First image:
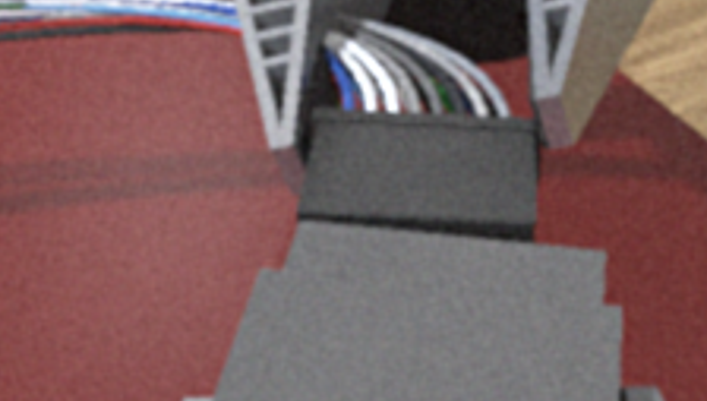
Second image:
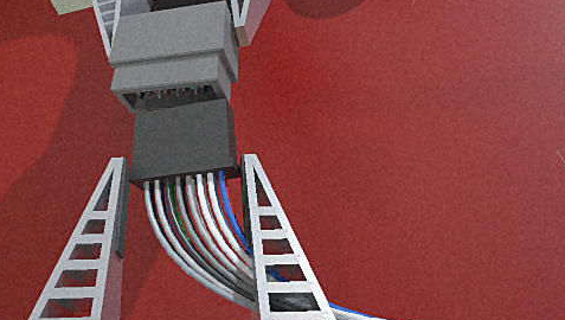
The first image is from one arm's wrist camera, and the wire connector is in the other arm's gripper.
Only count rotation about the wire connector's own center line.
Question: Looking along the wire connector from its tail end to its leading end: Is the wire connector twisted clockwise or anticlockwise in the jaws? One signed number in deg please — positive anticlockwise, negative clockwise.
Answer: 17
